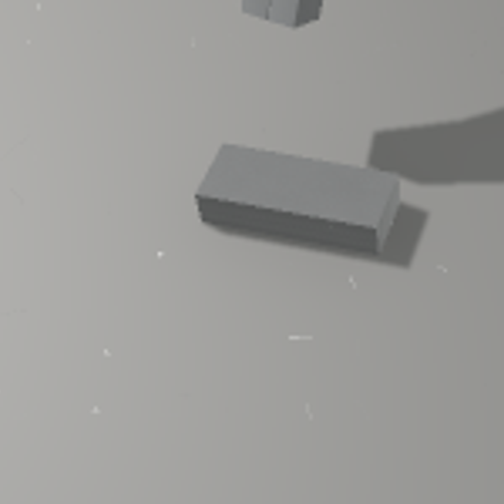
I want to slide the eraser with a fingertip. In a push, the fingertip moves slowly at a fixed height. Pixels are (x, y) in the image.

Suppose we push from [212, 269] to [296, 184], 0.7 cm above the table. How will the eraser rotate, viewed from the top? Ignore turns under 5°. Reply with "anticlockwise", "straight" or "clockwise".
clockwise
